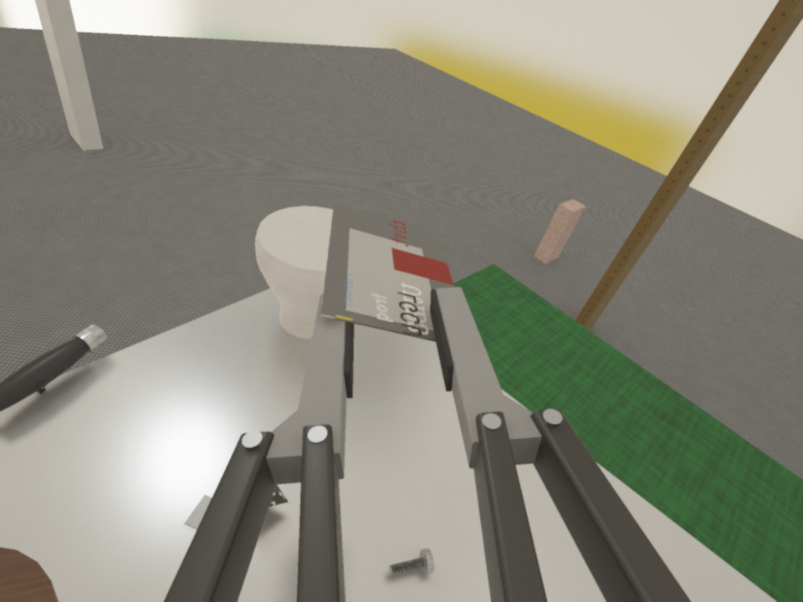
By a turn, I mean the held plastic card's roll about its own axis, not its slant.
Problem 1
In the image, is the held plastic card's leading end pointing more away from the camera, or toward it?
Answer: Away
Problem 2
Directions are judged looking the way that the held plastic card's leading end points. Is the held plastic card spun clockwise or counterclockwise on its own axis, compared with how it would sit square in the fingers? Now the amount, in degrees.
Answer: 21 deg clockwise
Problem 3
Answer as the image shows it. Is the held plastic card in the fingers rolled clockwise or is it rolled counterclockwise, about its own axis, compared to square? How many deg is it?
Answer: 21 deg clockwise
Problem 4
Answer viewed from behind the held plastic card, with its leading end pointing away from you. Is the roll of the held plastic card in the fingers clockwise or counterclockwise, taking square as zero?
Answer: Clockwise
